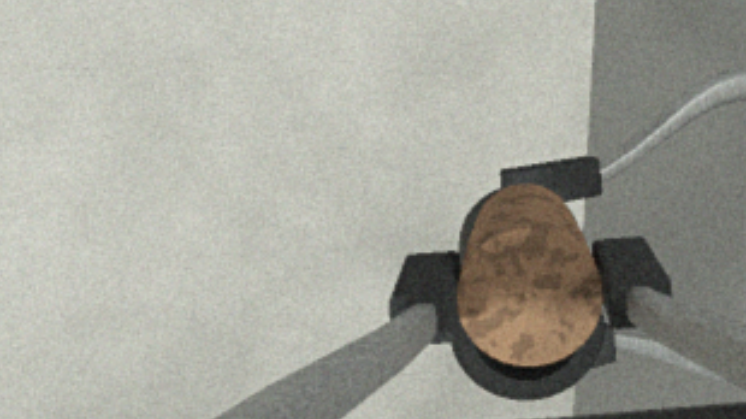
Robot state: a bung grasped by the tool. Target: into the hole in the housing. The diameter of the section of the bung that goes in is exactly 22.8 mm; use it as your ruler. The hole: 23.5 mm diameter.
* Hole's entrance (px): (527, 329)
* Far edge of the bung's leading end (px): (529, 277)
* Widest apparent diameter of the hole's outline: 109 px
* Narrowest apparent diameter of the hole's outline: 102 px
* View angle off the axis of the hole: 25°
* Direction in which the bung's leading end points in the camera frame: [-0.03, -0.18, 0.98]
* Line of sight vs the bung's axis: 20°
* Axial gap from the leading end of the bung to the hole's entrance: 0.0091 m
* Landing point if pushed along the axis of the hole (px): (523, 217)
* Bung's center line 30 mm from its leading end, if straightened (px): (531, 290)
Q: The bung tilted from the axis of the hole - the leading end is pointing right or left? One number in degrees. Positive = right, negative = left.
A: 1
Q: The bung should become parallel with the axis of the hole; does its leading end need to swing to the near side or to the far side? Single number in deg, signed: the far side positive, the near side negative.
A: 1
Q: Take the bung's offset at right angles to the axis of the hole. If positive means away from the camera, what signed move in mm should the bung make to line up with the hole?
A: +25.2 mm
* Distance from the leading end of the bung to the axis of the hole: 0.0252 m
